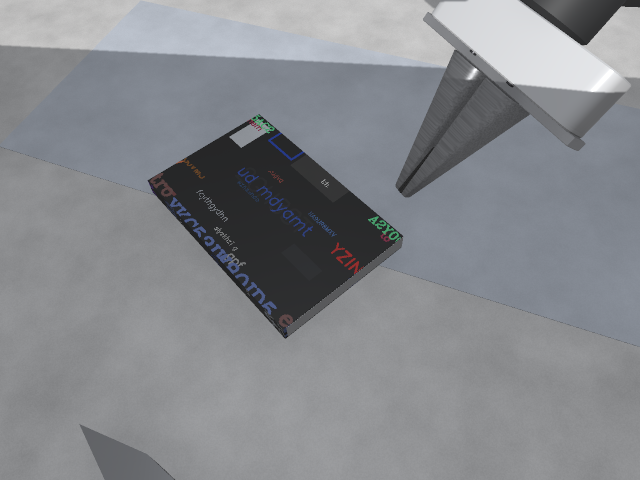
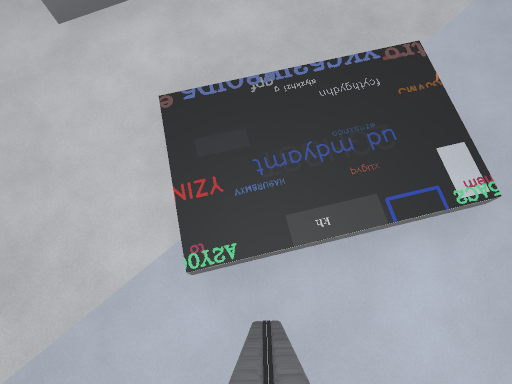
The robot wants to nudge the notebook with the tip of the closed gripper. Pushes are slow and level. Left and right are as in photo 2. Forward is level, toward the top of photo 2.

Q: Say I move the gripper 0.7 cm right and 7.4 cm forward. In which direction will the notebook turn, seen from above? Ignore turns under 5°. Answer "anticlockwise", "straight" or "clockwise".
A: clockwise

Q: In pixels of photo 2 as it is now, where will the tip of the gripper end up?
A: (277, 171)

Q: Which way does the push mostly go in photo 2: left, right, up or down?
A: up

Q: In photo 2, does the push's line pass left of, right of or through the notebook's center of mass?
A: Left of it

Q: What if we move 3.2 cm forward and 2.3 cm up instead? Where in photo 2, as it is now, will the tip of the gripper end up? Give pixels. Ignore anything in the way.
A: (265, 243)

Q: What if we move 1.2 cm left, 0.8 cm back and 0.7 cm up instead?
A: (238, 346)
